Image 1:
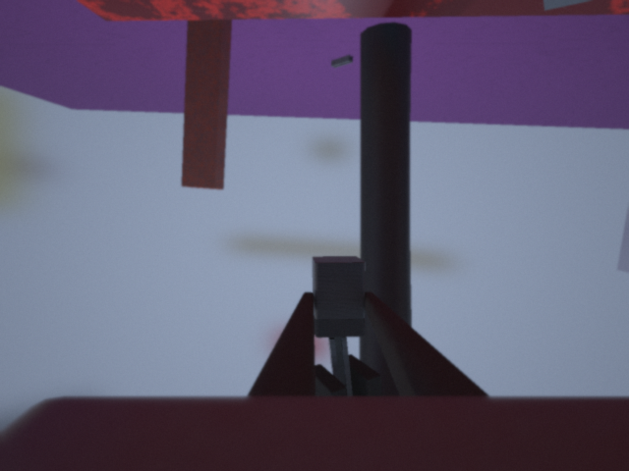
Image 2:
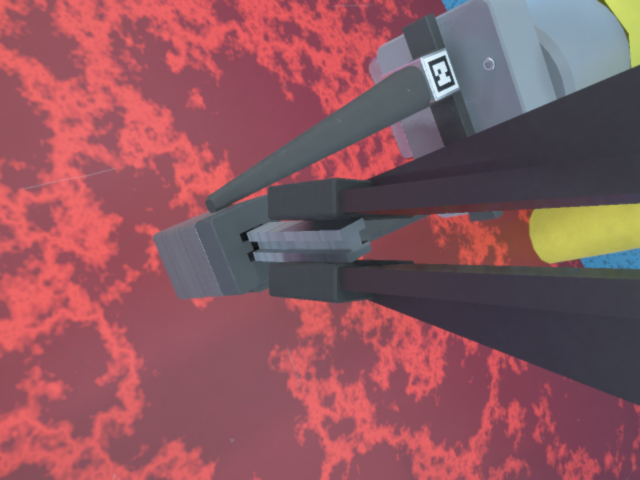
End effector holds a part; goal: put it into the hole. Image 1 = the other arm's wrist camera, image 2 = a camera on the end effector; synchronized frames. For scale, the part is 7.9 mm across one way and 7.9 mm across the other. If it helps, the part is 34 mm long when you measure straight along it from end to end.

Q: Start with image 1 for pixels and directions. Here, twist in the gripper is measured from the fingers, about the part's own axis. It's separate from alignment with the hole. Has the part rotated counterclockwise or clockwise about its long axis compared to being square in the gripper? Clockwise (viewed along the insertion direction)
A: Counterclockwise
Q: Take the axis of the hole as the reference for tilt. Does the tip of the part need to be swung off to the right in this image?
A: Yes.
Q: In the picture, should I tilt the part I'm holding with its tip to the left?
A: No
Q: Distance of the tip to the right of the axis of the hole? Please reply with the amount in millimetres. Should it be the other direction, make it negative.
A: 0.0
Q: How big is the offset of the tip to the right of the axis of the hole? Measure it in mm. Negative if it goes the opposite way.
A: 0.0
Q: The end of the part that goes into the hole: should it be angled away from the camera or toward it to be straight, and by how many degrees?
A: Away from the camera, 3°
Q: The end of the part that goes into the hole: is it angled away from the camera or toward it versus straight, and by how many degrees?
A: Toward the camera, 3°
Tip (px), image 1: [337, 335]
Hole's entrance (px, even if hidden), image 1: [337, 329]
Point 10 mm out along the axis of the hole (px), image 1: [336, 350]
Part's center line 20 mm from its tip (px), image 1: [341, 375]
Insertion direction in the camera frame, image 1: [0.00, -1.00, -0.09]
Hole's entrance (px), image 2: [256, 242]
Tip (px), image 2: [262, 241]
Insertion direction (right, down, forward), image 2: [-0.67, 0.11, 0.74]
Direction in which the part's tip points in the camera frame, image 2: [-0.67, 0.00, 0.74]
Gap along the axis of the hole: 2.8 mm
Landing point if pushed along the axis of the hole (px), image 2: [256, 242]
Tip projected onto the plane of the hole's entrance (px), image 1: [337, 329]
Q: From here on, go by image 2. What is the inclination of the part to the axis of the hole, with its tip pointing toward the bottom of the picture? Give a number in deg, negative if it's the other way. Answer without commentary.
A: -6
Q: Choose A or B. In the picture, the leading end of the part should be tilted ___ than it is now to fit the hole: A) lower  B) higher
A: A
